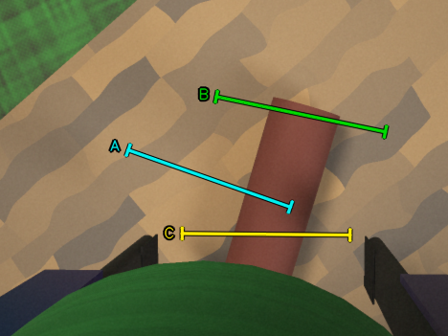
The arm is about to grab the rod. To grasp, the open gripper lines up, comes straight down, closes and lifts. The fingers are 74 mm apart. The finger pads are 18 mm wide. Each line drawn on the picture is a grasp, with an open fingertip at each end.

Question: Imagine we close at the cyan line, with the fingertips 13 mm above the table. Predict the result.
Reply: A finger hits the rod on the way in.
